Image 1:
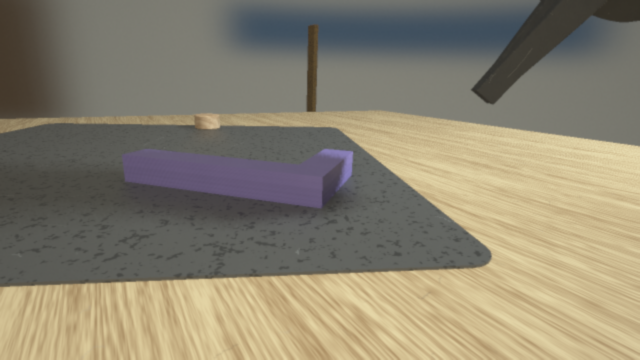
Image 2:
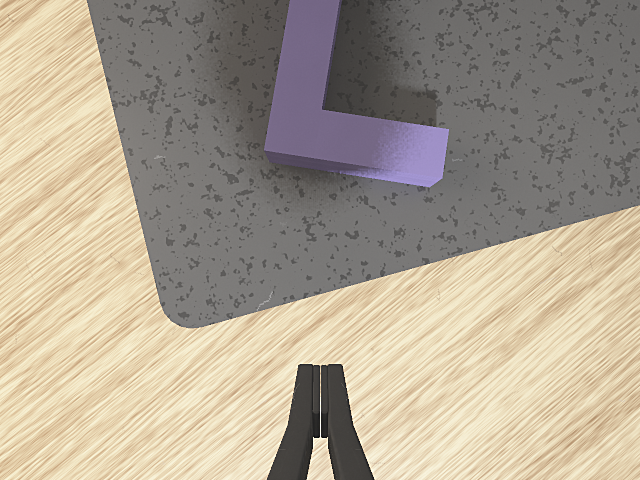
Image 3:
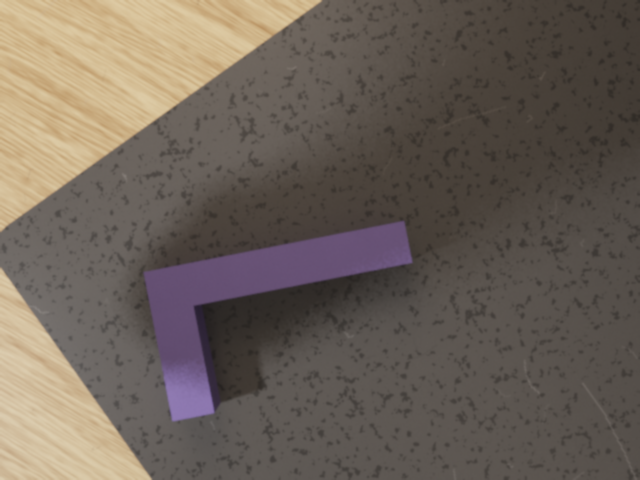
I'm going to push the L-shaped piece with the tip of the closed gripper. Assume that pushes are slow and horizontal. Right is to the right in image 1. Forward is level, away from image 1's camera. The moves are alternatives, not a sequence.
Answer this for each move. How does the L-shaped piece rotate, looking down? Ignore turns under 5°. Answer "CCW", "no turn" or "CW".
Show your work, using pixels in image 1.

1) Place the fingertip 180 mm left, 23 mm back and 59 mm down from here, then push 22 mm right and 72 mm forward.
Center of mass: (256, 173)
Path: (181, 190) to (244, 163)
Looking along the push, its line passes 19 mm left of the center of mass.
Pushing on the left turns it clockwise.
Answer: CW

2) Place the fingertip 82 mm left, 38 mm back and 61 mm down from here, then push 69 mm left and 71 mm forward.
Center of mass: (256, 173)
Path: (348, 208) to (248, 172)
Looking along the push, its line passes 1 mm left of the center of mass.
The fingertip meets that side 62° from head-on, so it slides along it, and the force ends up right of the center of mass.
That turns it counterclockwise.
Answer: CCW

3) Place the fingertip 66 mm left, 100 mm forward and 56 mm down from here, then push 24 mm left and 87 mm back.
Center of mass: (256, 173)
Path: (354, 151) to (331, 174)
Looking along the push, its line passes 57 mm left of the center of mass.
Pushing on the left turns it clockwise.
Answer: CW
